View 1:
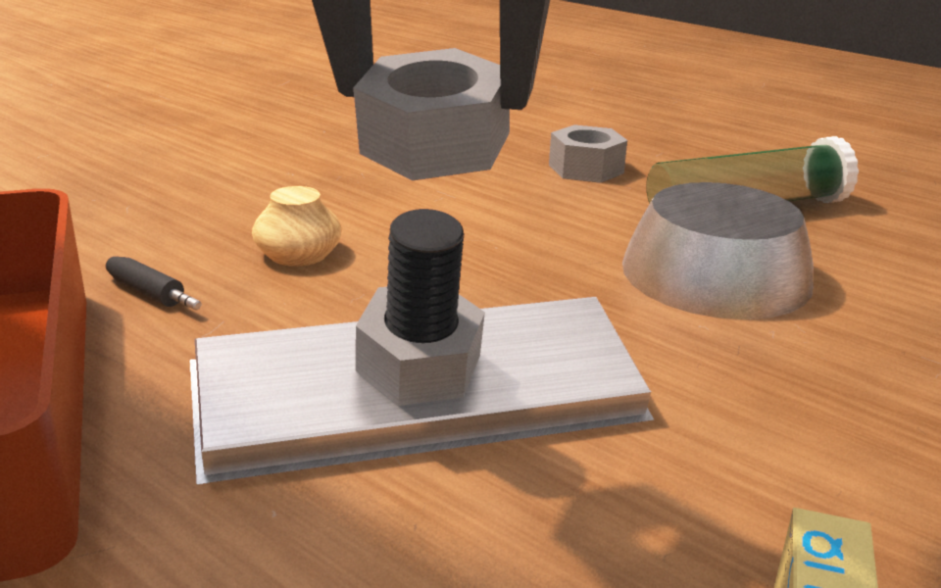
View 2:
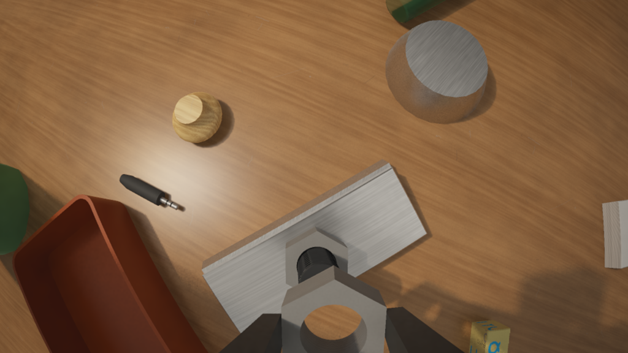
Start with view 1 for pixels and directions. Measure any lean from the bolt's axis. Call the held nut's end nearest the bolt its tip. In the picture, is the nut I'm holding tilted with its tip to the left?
No

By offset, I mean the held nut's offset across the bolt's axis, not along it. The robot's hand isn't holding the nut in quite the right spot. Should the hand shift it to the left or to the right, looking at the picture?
It should shift it to the left.

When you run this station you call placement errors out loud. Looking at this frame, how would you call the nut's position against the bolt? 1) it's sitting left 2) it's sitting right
2

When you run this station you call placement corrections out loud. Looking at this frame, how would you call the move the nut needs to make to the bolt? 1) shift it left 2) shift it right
1

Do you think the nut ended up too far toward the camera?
Yes

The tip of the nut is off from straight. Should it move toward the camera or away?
away
